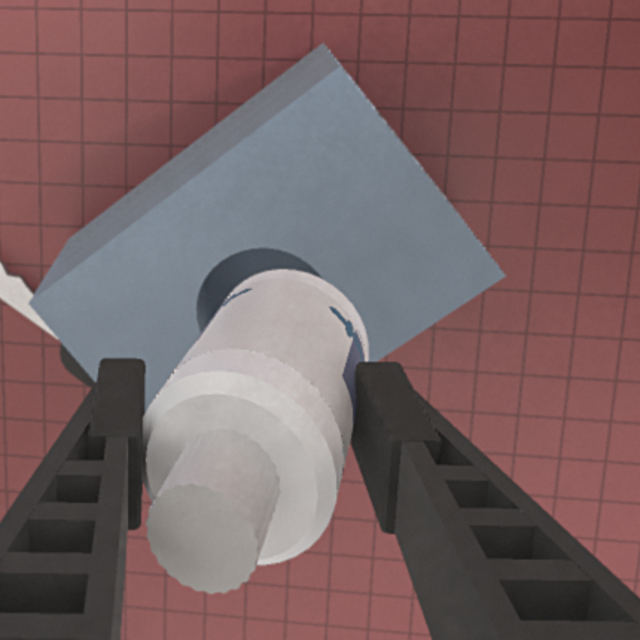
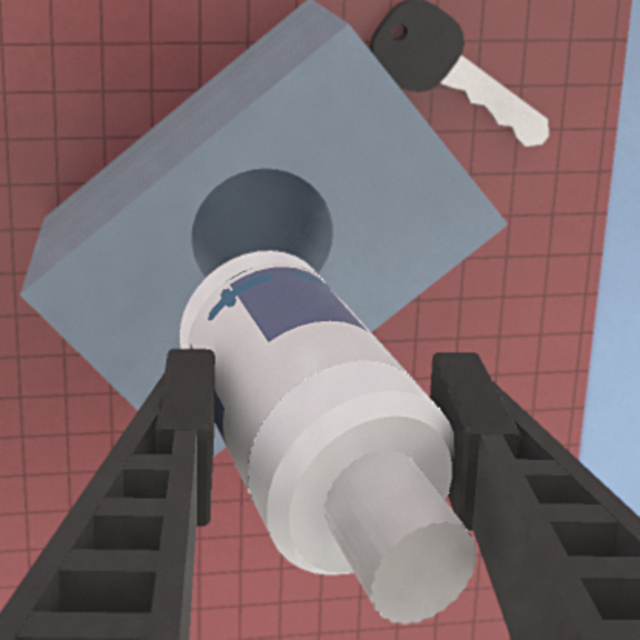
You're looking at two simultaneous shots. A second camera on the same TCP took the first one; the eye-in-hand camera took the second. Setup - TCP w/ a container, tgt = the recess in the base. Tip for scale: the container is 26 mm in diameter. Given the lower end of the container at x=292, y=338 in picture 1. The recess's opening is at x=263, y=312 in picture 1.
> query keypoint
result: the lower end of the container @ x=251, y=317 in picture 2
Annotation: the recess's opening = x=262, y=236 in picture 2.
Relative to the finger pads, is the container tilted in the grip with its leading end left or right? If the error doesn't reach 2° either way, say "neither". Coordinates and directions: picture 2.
Left
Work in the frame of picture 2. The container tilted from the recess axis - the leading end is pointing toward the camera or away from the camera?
Toward
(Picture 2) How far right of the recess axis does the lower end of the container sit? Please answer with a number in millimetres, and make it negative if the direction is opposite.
-5.8
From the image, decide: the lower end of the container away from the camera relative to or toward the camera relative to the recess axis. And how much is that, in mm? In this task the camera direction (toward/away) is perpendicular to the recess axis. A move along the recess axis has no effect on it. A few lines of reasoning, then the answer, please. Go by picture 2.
Picture 2: leading end at x=251, y=317, recess at x=262, y=236
Picture 1: leading end at x=292, y=338, recess at x=263, y=312
Let g be the gap along the axis, d the offset away from picture 2's camera, and s the offset to the right in picture 2
s ≈ -5.8 mm
In picture 2 it looks 12.1 mm out along the axis: 0.41 g + 0.91 d + 0.04 s = 12.1
In picture 1 it looks 4.3 mm out along the axis: 0.42 g - 0.89 d + 0.19 s = 4.3
Solving: g = 21.3 mm, d = 4.0 mm
Answer: Away, 4.0 mm
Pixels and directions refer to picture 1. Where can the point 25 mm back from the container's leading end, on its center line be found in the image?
x=260, y=408
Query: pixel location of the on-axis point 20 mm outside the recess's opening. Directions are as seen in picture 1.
x=265, y=362
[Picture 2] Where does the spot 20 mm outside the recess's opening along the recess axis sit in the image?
x=278, y=284
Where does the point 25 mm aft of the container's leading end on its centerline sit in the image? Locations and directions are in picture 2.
x=312, y=407
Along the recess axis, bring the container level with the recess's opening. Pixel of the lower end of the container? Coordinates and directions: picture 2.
x=238, y=263
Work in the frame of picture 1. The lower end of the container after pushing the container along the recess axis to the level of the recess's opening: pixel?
x=288, y=288
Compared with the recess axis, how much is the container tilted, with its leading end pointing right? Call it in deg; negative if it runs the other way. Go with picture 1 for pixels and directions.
13
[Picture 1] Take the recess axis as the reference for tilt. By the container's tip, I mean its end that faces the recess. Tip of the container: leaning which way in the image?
Right
